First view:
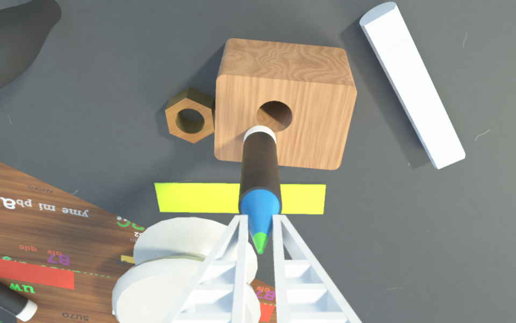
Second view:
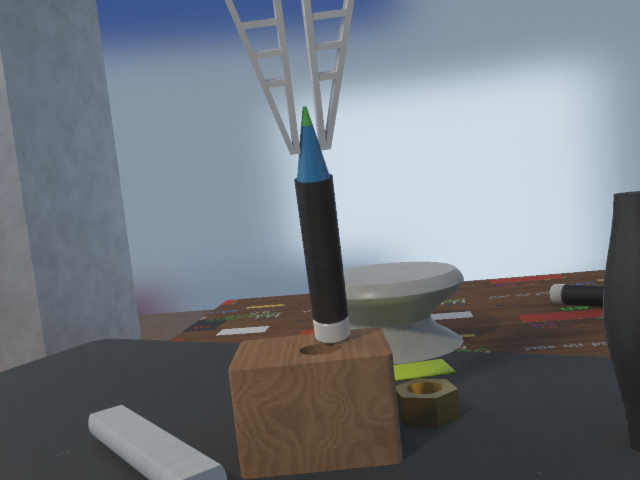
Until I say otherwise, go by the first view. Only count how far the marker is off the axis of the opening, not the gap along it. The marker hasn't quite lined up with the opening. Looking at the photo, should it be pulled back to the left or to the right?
It should be pulled back to the right.

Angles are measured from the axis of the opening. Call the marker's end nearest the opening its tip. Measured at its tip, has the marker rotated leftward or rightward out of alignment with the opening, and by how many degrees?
Leftward, 2°

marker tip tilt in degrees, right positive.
-2

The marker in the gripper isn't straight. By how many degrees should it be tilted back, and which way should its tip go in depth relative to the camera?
15°, tip toward the camera

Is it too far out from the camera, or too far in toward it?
Too far out from the camera, 12 mm.
